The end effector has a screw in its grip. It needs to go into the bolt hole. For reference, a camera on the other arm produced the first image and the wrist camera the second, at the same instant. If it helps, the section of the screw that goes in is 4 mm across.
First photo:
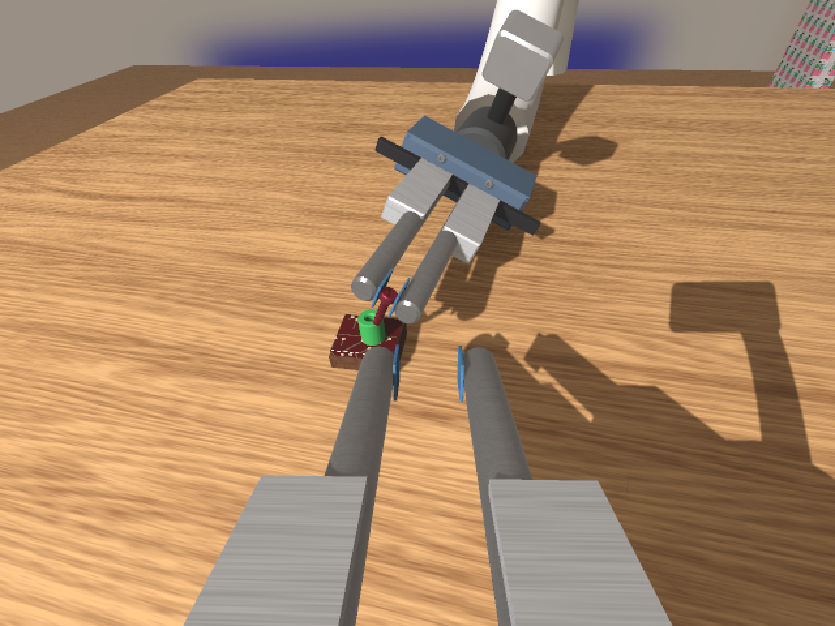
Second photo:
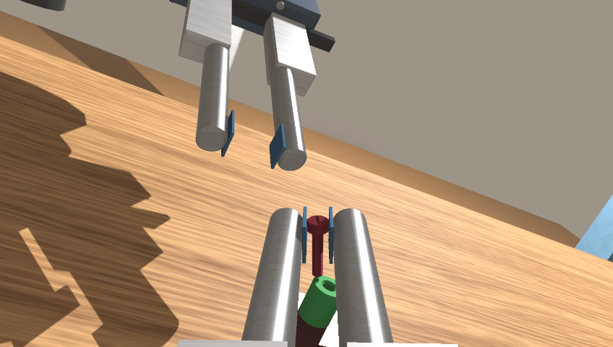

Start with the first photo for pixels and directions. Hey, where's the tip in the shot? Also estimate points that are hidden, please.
[376, 322]

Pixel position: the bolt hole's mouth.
[370, 317]

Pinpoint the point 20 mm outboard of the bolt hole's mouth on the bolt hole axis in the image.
[364, 285]

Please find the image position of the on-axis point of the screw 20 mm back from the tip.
[388, 295]

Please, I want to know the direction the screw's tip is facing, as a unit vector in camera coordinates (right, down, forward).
[-0.34, 0.62, 0.71]

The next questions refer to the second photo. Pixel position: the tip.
[317, 274]

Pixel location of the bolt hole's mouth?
[329, 285]

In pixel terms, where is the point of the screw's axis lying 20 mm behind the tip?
[317, 224]

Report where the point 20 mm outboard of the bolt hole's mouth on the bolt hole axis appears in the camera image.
[353, 238]

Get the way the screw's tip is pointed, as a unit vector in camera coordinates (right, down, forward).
[0.00, 0.93, 0.36]

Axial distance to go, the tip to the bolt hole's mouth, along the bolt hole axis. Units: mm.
0.9 mm

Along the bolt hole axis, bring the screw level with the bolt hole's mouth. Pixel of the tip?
[316, 276]

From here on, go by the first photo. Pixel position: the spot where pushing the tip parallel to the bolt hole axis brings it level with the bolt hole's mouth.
[376, 323]

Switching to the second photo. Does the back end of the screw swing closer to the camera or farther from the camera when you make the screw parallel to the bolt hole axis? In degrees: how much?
Farther, 9 degrees

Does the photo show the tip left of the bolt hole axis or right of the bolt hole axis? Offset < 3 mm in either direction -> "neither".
Left

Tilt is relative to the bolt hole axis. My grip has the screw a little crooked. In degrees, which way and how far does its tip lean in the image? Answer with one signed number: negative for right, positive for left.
-21°

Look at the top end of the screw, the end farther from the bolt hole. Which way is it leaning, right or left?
Left

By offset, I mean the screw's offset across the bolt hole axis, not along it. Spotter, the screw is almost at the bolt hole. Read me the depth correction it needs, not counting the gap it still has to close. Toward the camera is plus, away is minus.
+1.8 mm

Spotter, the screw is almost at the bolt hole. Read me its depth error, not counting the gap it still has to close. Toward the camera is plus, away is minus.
-1.8 mm
